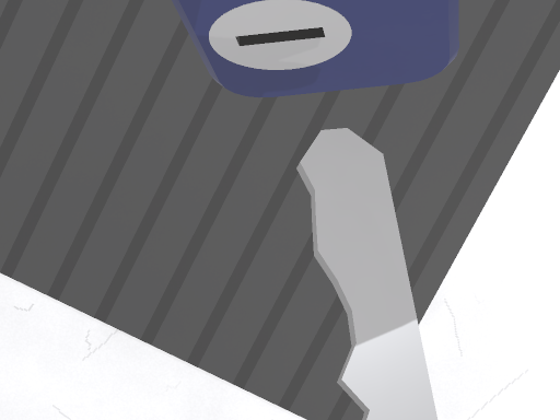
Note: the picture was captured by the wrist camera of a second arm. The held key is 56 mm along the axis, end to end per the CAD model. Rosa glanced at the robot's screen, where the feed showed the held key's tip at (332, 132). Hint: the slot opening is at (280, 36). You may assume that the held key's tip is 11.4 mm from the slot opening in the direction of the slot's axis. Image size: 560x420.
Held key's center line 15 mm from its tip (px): (360, 284)
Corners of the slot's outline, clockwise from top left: (235, 36), (322, 26), (325, 36), (239, 46)
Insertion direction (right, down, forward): [-0.05, -0.89, 0.45]
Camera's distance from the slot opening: 10.1 cm
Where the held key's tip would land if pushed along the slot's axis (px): (326, 31)
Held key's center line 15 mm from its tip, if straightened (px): (341, 284)

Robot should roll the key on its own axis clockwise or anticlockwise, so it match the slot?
anticlockwise

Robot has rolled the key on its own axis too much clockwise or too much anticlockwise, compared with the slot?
clockwise

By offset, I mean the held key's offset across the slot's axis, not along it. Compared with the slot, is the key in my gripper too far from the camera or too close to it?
It's too close to the camera.

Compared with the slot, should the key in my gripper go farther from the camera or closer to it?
It should go farther from the camera.

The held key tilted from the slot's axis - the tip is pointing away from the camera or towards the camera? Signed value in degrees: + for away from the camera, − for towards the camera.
-4

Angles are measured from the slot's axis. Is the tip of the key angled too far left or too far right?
Too far left

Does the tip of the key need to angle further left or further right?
Further right
